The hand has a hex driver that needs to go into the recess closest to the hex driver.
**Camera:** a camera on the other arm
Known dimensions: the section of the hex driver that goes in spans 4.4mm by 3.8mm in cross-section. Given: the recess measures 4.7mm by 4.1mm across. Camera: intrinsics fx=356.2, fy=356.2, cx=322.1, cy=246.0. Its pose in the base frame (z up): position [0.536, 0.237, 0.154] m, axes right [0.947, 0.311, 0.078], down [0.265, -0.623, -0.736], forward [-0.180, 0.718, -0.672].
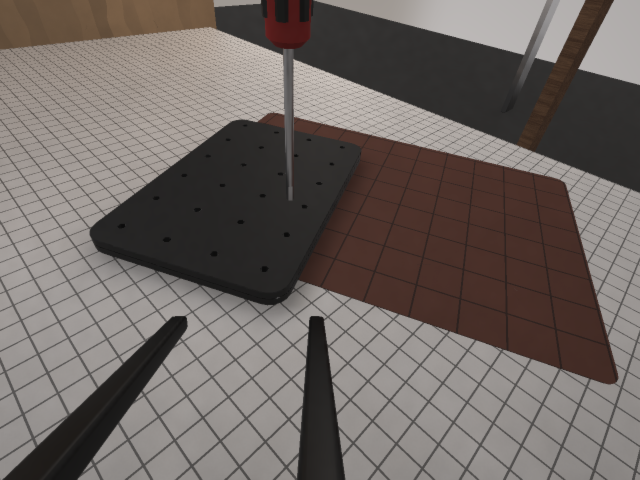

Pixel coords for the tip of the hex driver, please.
[290, 198]
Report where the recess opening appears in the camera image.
[286, 234]
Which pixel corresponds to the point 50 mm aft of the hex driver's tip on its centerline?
[289, 114]
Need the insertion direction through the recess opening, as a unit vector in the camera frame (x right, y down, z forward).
[-0.08, 0.74, 0.67]
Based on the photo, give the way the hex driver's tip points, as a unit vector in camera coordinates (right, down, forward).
[-0.06, 0.69, 0.72]
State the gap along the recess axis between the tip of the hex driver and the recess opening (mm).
26 mm
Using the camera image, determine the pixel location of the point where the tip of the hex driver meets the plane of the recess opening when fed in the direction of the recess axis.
[289, 234]
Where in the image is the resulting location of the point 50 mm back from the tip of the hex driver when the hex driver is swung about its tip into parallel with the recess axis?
[291, 111]
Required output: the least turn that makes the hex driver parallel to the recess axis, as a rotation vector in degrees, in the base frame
[-4, 0, 0]
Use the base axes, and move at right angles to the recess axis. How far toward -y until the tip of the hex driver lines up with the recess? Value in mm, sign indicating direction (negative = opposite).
1
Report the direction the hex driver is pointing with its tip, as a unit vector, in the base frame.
[0.00, 0.07, -1.00]
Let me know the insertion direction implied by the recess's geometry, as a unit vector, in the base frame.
[0.00, 0.00, -1.00]
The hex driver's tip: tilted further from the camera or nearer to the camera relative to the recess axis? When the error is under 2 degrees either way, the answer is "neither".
further
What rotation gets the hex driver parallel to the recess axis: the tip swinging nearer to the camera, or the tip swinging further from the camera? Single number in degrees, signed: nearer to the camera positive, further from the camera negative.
4
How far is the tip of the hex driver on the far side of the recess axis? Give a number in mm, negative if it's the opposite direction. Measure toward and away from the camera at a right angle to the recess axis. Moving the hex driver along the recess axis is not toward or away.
1
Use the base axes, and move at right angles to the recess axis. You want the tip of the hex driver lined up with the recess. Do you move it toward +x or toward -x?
-x
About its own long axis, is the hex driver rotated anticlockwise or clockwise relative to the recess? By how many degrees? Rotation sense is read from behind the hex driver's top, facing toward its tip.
Unclear from this view: somewhere between 20 degrees clockwise and 31 degrees anticlockwise. A closer look or another angle would help.
